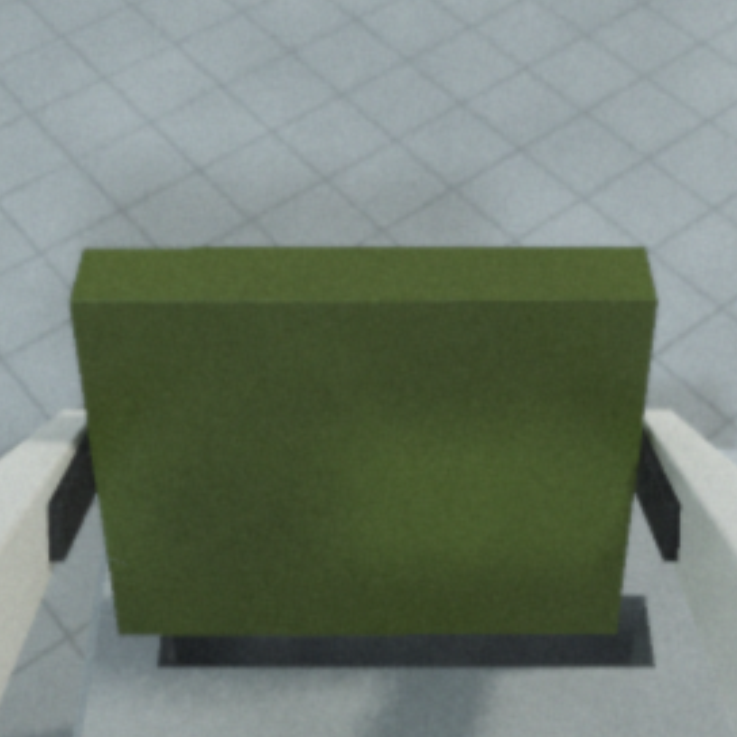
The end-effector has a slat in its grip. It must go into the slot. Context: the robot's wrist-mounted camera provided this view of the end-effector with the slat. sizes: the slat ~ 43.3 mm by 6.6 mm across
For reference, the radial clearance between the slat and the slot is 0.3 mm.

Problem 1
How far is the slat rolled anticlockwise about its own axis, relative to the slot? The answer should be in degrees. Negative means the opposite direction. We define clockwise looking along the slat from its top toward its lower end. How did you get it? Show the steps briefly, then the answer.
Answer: Across its lower end, its midline runs from [124, 606] to [611, 605]
Matched to the slot, that would run from [124, 606] to [611, 605]
So it's rolled about 0°
Answer: 0

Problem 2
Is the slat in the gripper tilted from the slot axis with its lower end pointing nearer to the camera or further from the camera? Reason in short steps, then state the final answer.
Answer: If it were straight, the slat would be seen about 30° from end-on
It's seen about 40° from end-on
Its top leans 40 - 30 = 10° further from the camera, so its lower end points nearer to the camera
Answer: nearer

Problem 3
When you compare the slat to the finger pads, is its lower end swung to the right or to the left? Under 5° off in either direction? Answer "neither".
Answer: neither

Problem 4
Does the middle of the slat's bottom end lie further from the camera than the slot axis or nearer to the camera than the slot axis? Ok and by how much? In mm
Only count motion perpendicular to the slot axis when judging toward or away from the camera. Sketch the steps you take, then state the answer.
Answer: Lower end at [367, 605], slot at [405, 630]
Gap along the axis ≈ 3.1 mm
Pushed straight in, it lands at [368, 624]
Its miss has a component of 6.6 px further from the camera
Scale that way ≈ 10.19 px/mm
Offset = 6.6 / 10.19 = 0.6 mm
Answer: further, 0.6 mm
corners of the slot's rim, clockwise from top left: [165, 594], [645, 594], [655, 668], [156, 668]
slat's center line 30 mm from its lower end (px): [364, 348]
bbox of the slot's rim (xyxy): [156, 594, 655, 668]
